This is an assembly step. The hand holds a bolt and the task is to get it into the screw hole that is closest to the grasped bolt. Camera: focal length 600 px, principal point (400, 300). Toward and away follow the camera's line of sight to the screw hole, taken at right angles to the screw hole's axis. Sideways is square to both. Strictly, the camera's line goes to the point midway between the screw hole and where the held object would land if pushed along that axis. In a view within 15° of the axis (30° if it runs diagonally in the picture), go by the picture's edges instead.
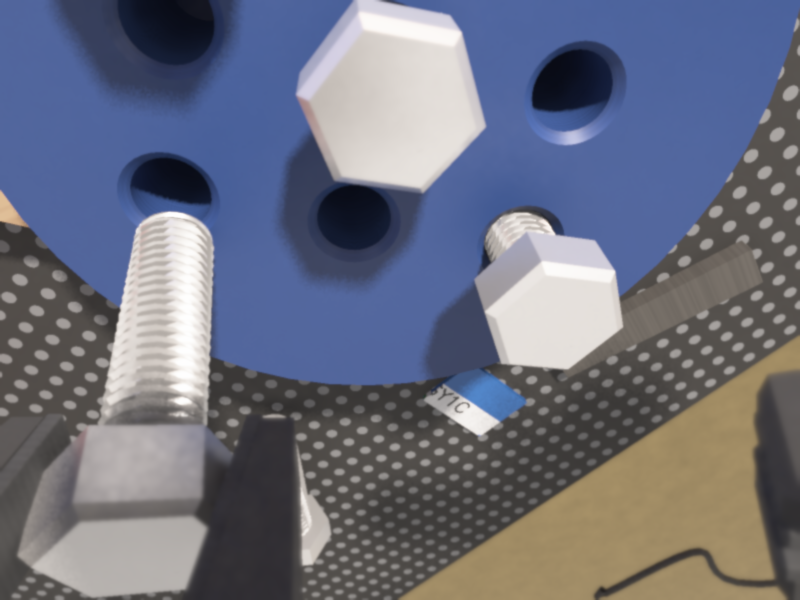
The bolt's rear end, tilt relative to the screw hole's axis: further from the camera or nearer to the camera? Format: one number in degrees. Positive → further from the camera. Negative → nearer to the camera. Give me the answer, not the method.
+3
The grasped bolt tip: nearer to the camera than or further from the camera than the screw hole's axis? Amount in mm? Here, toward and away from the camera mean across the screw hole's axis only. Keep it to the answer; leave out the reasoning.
further, 7 mm
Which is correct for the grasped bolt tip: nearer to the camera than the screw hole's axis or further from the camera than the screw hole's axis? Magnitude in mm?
further, 7 mm
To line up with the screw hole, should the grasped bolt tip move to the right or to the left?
left
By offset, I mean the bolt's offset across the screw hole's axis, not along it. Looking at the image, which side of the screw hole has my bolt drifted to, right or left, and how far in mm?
Right, 4 mm
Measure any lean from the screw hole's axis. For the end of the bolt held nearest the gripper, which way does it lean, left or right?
right
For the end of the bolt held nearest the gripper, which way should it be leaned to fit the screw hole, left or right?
left
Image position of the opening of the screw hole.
(169, 198)
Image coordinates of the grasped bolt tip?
(175, 240)
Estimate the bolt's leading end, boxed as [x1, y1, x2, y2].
[138, 212, 210, 266]
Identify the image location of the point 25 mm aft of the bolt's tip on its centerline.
(165, 325)
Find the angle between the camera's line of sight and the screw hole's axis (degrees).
31°
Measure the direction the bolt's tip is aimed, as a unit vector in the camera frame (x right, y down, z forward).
[-0.19, -0.69, 0.70]
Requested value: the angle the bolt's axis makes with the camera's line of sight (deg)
38°
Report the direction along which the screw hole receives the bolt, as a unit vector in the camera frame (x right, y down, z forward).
[-0.08, -0.60, 0.80]
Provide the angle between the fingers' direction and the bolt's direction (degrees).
20°
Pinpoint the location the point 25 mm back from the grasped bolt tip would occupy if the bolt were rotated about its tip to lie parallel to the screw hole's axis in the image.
(144, 312)
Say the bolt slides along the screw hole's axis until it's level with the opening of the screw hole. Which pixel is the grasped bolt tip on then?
(177, 233)
